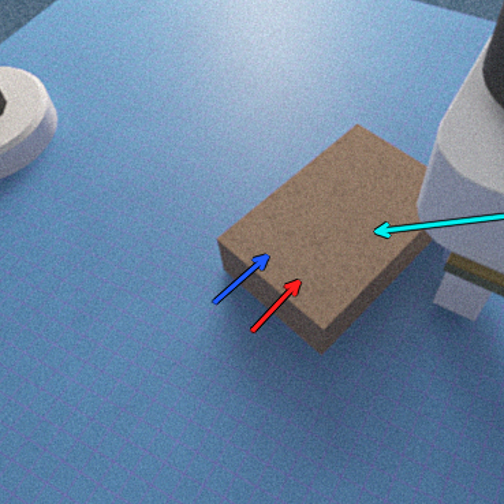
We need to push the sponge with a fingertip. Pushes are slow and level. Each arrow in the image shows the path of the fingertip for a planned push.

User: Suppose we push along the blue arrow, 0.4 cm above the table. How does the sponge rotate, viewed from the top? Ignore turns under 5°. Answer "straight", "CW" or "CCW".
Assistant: CW
